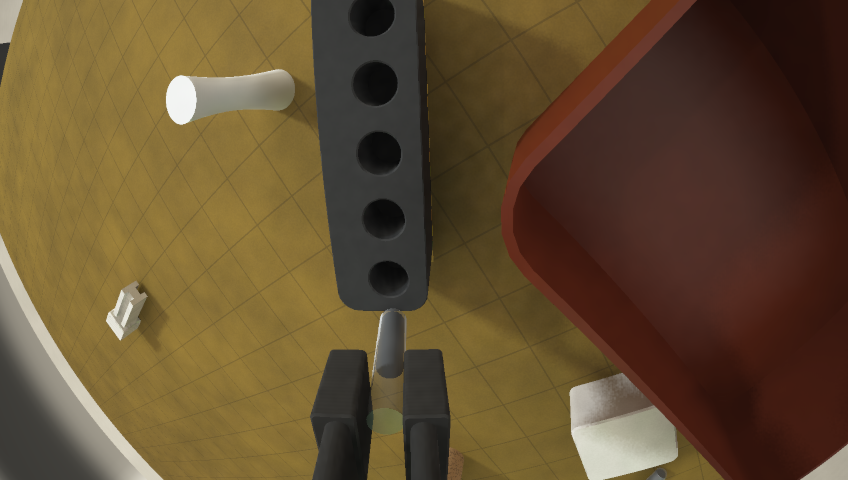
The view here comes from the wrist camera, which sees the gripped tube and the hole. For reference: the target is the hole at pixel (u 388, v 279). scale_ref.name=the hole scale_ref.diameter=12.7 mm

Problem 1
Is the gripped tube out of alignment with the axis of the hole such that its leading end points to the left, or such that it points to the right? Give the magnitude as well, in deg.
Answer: Left, 4.0°
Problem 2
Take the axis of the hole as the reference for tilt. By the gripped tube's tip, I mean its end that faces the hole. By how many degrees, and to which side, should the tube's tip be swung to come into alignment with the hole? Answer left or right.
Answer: 4.0 degrees, right
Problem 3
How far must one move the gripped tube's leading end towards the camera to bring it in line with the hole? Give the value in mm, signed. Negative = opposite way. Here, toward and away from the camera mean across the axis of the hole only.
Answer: 14
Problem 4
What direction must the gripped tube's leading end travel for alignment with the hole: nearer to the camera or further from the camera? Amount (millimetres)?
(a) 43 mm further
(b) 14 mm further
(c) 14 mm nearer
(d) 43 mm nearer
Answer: c
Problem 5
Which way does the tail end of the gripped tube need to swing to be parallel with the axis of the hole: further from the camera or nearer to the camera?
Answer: Further
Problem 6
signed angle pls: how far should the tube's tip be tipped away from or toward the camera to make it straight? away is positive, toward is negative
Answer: -5.0°
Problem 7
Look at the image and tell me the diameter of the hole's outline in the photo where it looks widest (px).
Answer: 39 px
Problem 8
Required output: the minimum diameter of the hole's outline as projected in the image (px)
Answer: 34 px
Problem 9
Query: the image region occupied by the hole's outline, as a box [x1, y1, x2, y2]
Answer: [369, 261, 408, 296]
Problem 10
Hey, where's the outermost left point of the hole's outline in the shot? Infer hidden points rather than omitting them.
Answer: (369, 274)
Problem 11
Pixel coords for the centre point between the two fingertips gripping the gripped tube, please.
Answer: (387, 387)
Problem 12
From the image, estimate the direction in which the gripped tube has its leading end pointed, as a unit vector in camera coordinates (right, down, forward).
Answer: [-0.03, -0.31, 0.95]
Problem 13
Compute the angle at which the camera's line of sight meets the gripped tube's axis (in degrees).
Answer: 29.8°
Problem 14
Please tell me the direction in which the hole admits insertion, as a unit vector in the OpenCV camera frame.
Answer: [0.06, -0.37, 0.93]
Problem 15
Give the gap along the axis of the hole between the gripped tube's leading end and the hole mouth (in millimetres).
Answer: 1 mm
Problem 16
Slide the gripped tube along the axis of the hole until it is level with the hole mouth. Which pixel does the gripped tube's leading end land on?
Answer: (393, 317)
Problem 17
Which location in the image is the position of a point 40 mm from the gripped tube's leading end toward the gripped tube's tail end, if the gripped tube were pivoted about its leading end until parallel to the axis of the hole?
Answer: (373, 404)
